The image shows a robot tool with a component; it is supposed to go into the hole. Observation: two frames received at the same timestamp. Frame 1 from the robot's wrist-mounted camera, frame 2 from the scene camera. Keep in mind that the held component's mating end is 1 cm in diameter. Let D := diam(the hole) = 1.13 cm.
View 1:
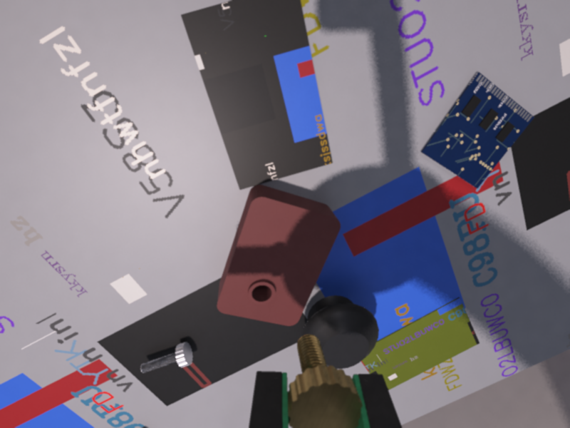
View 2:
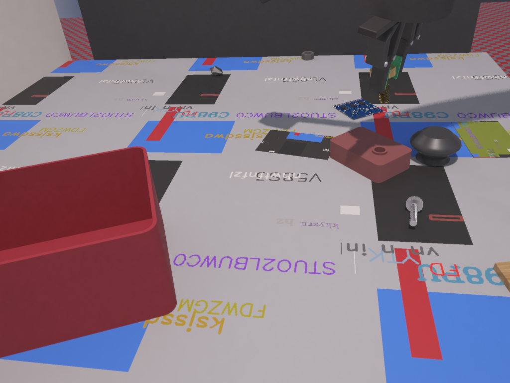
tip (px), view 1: (308, 343)
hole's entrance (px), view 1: (261, 293)
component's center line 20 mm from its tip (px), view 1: (317, 380)
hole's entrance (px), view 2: (379, 149)
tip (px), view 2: (384, 101)
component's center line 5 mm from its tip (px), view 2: (384, 96)
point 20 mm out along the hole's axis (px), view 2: (381, 132)
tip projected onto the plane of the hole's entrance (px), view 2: (380, 141)
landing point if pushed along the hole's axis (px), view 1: (292, 281)

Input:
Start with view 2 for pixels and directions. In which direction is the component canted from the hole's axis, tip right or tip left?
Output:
right

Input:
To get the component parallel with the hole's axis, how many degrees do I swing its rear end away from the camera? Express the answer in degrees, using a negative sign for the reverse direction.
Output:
-1

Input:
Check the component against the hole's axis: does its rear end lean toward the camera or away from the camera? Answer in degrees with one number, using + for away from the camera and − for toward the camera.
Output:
1

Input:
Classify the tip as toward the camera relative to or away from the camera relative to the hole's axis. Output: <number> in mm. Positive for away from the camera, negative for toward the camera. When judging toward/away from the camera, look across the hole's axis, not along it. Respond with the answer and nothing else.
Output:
18.4

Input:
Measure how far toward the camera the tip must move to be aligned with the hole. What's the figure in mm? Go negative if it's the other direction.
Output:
18.4

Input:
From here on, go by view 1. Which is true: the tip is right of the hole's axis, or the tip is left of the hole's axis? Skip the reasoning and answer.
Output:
right

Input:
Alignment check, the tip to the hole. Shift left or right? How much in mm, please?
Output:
left, 17.9 mm
